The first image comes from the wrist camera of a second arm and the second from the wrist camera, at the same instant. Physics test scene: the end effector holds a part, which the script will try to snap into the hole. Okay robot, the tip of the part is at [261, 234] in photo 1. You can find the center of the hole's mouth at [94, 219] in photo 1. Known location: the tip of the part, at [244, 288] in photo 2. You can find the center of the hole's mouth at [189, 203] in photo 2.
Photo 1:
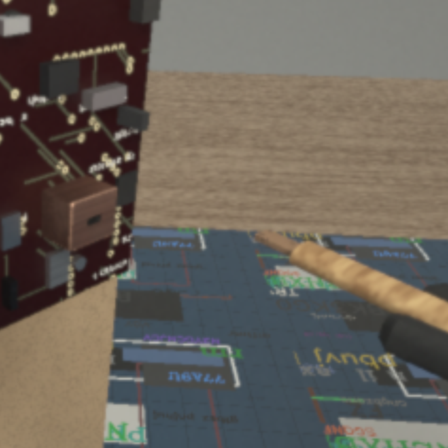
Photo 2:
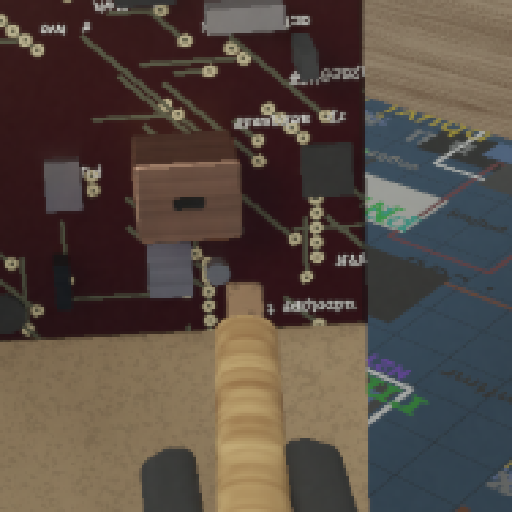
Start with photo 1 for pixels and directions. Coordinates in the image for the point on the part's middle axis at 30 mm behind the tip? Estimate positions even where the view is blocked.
[408, 303]

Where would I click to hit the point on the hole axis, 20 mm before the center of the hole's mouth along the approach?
[158, 250]

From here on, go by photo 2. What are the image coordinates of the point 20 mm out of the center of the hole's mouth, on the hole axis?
[202, 275]

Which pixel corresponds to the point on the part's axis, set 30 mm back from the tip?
[251, 451]

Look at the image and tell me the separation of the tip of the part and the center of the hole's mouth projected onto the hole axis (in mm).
41.4 mm

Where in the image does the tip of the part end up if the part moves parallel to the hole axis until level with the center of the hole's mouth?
[208, 133]

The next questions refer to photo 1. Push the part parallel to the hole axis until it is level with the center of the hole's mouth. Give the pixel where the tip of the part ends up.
[107, 172]

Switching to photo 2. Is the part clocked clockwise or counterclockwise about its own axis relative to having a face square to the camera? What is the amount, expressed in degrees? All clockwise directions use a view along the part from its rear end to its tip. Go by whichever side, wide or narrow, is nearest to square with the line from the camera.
Clockwise, 1°

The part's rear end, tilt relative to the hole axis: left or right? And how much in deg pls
Left, 6°

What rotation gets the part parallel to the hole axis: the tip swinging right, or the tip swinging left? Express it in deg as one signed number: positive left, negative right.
+6

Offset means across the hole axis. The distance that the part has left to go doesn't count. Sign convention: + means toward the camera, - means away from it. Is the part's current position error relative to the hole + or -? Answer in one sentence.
The error is +.

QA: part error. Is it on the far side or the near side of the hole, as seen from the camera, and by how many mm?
Near side, 10.2 mm

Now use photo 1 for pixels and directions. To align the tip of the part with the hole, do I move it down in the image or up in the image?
Down

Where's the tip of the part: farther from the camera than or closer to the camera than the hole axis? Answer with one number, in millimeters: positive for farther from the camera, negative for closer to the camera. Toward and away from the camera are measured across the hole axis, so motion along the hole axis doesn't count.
-2.6
